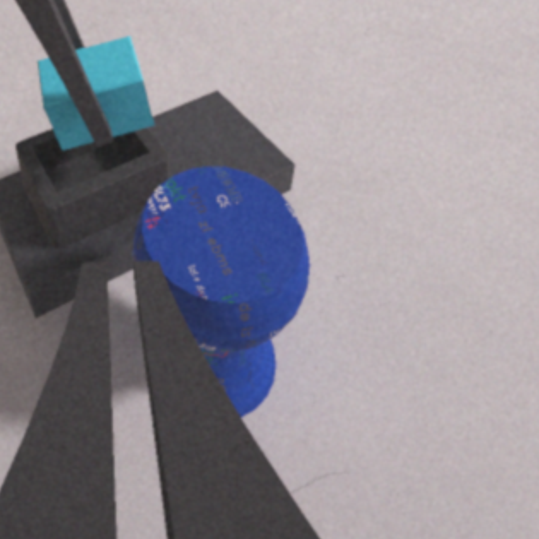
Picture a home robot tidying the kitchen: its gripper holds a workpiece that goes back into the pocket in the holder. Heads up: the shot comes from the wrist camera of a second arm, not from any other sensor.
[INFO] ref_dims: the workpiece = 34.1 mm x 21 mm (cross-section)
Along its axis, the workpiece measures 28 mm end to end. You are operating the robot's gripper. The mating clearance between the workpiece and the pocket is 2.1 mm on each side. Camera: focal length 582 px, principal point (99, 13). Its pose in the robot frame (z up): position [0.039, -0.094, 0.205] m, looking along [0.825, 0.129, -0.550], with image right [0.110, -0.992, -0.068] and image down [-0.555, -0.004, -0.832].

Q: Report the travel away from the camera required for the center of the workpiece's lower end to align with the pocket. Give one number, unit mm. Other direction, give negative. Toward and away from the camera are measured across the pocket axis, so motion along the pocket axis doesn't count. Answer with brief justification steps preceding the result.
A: Lower end at (103, 115), pocket at (90, 149)
Gap along the axis ≈ 14.8 mm
Pushed straight in, it lands at (106, 143)
Its miss has a component of 4.2 px farther from the camera
Scale that way ≈ 1.93 px/mm
Offset = 4.2 / 1.93 = 2.2 mm
=> -2.2
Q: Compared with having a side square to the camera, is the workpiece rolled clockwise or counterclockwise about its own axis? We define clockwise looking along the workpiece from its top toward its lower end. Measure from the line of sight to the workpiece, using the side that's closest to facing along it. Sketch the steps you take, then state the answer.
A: Across its lower end, its midline runs from (61, 126) to (146, 104)
Square to the camera, that would run from (62, 130) to (145, 100)
So it's rolled about 5° clockwise
=> clockwise
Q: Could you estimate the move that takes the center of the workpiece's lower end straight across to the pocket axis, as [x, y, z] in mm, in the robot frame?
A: [-3.3, 5.8, 0.0]
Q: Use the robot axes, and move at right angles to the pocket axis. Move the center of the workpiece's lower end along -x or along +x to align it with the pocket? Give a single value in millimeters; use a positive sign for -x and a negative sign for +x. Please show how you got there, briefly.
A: Move right ≈ -6.3 mm, along [0.18, -0.98, 0.00]
Move farther from the camera ≈ -2.2 mm, along [0.98, 0.18, 0.00]
x: -6.3 × 0.18 + -2.2 × 0.98 = -3.3 mm
=> 3.3
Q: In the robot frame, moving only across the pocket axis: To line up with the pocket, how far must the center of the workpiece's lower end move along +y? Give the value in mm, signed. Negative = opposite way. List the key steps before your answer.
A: Move right ≈ -6.3 mm, along [0.18, -0.98, 0.00]
Move farther from the camera ≈ -2.2 mm, along [0.98, 0.18, 0.00]
y: -6.3 × -0.98 + -2.2 × 0.18 = 5.8 mm
=> 5.8
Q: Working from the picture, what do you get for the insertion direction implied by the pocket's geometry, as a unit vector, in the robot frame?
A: [0.00, 0.00, -1.00]
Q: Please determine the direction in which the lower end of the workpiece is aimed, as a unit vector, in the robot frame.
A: [0.22, -0.11, -0.97]
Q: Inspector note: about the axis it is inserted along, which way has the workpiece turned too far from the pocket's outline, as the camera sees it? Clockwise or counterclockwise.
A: clockwise
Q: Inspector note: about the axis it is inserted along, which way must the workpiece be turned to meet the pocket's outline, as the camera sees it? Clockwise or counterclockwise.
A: counterclockwise
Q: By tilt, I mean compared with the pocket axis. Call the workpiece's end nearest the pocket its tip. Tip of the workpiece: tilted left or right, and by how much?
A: Right by 9°
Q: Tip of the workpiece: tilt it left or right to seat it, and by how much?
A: Left by 9°
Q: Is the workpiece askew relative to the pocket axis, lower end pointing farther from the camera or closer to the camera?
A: farther
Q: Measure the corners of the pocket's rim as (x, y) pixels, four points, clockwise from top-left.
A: (31, 146), (119, 112), (150, 152), (56, 192)
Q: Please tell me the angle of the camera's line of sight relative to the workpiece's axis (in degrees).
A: 36
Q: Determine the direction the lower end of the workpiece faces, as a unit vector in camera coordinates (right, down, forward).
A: [0.20, 0.69, 0.70]
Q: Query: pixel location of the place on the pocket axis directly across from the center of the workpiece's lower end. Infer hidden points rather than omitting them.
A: (87, 121)
